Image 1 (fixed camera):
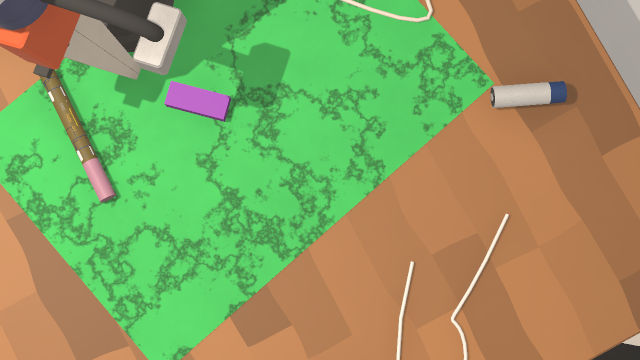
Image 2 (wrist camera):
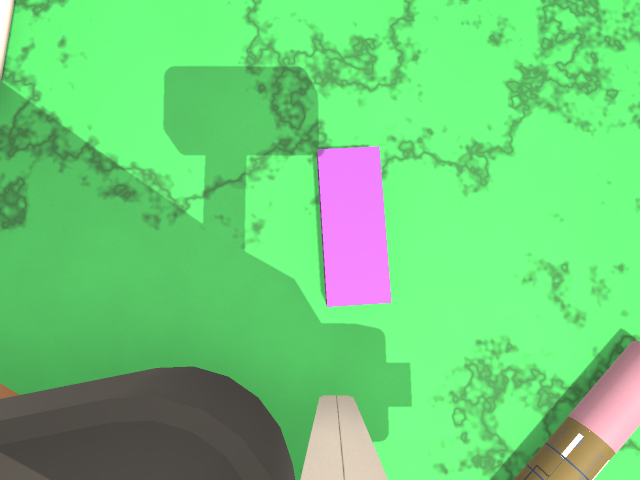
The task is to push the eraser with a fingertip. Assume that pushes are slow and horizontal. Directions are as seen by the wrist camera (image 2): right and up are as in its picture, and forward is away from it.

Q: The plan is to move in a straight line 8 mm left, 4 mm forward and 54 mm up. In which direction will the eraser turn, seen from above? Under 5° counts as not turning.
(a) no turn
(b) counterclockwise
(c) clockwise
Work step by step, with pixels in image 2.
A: The push goes from [335, 402] to [315, 256].
In image 2, it goes mostly up.
The center of mass is at [351, 226].
The push's line passes left of the center of mass.
Pushing up, left of the center of mass, turns it clockwise.
Answer: c
